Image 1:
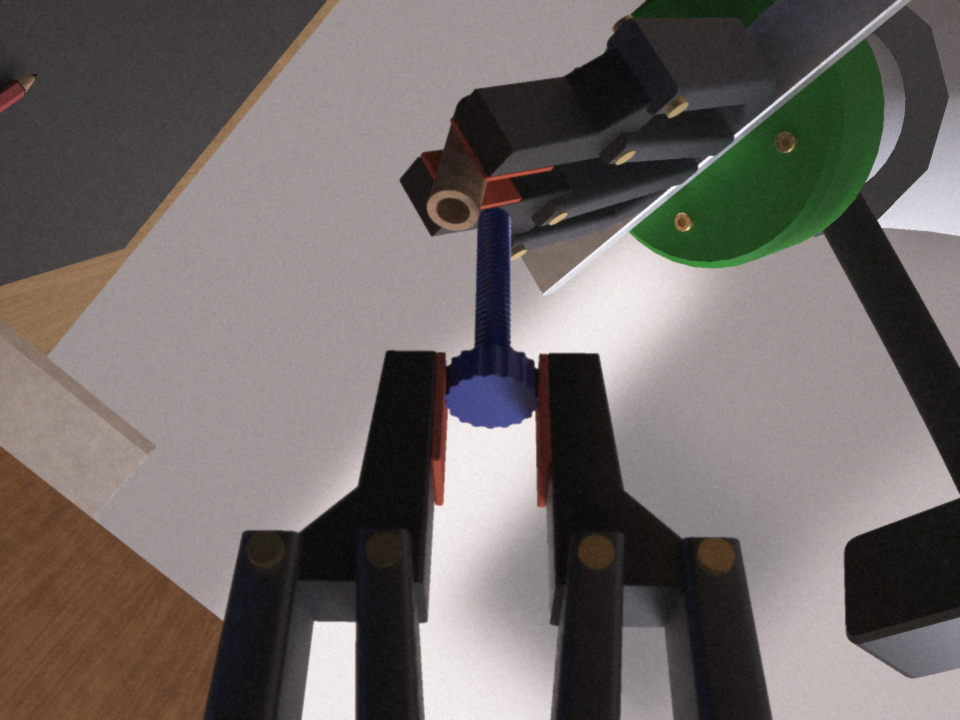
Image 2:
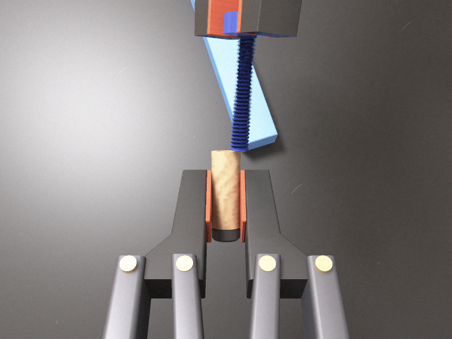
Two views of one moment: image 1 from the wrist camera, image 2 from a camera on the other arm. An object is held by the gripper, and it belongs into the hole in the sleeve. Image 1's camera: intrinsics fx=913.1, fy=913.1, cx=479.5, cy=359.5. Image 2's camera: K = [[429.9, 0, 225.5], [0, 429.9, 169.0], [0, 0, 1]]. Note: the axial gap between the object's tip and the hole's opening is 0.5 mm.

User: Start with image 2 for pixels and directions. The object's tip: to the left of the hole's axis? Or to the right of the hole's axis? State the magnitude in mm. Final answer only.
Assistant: Right, 4 mm
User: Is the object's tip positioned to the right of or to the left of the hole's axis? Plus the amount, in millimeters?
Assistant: Right, 4 mm
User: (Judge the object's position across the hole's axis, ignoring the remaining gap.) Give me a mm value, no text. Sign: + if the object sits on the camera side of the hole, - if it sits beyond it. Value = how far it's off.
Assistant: 6
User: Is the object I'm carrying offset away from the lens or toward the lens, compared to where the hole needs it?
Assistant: It's offset toward the lens.
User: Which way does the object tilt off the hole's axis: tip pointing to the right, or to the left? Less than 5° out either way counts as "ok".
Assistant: ok
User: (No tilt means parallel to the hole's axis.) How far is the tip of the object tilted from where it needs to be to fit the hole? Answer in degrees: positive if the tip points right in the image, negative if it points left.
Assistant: -4°
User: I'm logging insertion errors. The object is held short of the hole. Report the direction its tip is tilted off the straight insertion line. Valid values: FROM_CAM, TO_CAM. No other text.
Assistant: FROM_CAM
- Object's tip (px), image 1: [494, 218]
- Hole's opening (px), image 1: [452, 211]
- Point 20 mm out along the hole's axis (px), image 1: [431, 292]
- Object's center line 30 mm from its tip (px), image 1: [492, 351]
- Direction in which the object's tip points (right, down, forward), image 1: [0.02, -0.79, 0.61]
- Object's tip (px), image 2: [239, 150]
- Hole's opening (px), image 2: [225, 150]
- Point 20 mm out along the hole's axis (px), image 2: [225, 88]
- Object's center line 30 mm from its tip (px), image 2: [246, 50]
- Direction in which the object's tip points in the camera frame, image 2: [-0.06, 0.97, 0.22]
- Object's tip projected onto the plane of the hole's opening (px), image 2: [239, 151]
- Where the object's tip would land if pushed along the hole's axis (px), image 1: [494, 216]
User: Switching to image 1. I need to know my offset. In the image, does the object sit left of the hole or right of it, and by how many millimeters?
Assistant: Right of it, 7 mm
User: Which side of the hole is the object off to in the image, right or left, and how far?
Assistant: Right, 7 mm
